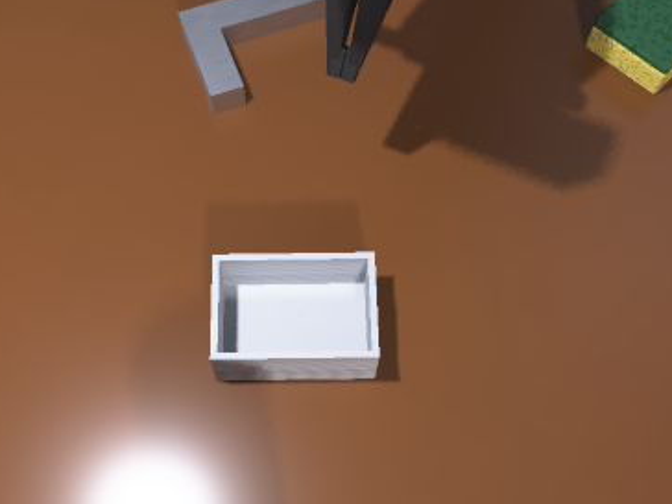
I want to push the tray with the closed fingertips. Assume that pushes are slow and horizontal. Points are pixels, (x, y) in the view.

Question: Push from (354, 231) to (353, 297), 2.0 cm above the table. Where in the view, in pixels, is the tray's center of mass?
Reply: (294, 320)

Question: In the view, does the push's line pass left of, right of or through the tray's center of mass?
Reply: Right of it

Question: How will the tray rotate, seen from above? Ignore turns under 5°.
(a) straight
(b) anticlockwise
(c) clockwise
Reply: c
